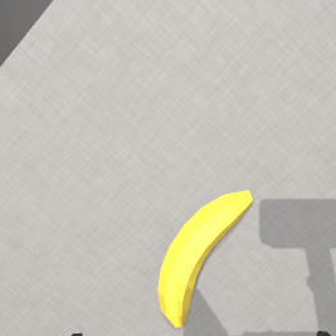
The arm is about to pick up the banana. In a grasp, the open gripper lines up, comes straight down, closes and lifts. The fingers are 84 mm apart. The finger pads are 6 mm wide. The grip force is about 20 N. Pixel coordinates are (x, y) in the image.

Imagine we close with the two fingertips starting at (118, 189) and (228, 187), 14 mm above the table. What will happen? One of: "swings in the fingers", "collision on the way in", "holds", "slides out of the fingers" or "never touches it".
never touches it
